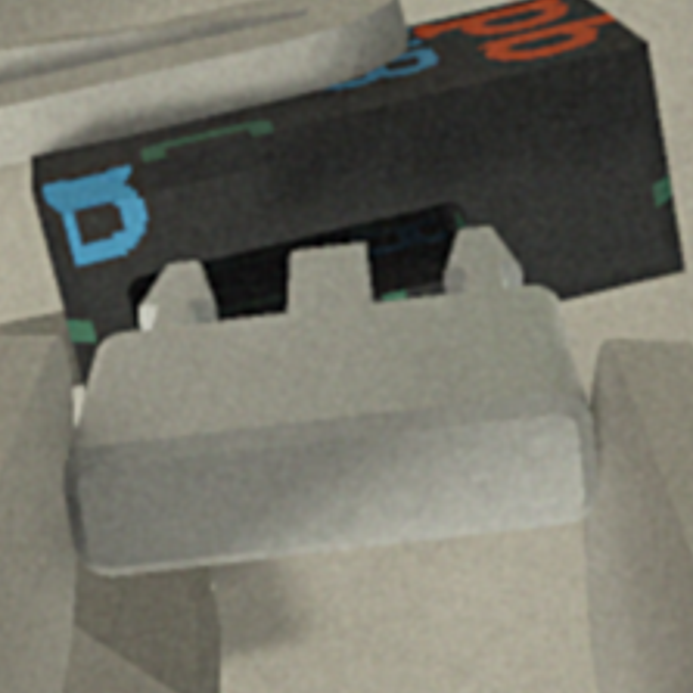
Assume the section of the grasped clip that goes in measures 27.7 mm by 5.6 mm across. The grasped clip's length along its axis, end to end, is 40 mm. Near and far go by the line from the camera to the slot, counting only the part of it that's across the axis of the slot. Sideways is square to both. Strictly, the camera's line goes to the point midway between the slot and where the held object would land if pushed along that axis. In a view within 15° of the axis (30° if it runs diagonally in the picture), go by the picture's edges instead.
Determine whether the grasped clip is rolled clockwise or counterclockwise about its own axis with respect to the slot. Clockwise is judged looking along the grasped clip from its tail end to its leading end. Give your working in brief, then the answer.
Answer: Across its leading end, its midline runs from [169, 299] to [497, 260]
Matched to the slot, that would run from [172, 312] to [495, 247]
So it's rolled about 5° clockwise
Final answer: Clockwise
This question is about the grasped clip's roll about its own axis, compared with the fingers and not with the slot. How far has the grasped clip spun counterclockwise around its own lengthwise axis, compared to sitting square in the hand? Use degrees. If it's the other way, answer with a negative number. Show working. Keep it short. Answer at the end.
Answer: Across its leading end, its midline runs from [169, 299] to [497, 260]
Square in the fingers, that would run from [167, 278] to [497, 281]
So it's rolled about 8° counterclockwise
Final answer: 8
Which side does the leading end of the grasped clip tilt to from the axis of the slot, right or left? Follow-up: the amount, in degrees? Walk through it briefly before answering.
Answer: Leading end at [332, 280]
30 mm back along its center line: [331, 428]
If it were straight, that would be at [392, 415]
The difference has a component of 60.9 px left
At about 15.79 px/mm, that's 60.9 / 15.79 = 3.9 mm
Its tail end leans asin(3.9 / 30) = 7° that way, so its leading end points right
Final answer: 7° right
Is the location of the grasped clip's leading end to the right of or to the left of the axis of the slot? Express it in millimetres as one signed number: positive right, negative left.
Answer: 2.1
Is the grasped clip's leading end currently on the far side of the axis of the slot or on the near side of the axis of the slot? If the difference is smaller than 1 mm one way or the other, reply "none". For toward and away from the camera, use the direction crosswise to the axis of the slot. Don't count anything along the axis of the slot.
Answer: Near side
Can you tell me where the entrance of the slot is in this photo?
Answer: [302, 276]
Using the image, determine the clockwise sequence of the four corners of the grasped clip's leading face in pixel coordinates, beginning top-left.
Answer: [163, 264], [493, 225], [500, 295], [175, 333]
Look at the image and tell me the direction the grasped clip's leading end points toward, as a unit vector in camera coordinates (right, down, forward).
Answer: [-0.02, -0.36, 0.93]
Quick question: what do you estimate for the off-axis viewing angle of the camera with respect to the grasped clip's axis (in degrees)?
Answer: 18
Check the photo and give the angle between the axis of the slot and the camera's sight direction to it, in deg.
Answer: 18
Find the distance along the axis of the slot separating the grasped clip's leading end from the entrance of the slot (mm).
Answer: 16.6
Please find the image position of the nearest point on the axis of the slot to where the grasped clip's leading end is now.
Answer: [327, 338]
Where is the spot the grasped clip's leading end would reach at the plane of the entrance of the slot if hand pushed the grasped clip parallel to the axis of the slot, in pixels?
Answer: [307, 222]
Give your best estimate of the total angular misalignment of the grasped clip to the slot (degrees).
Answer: 7
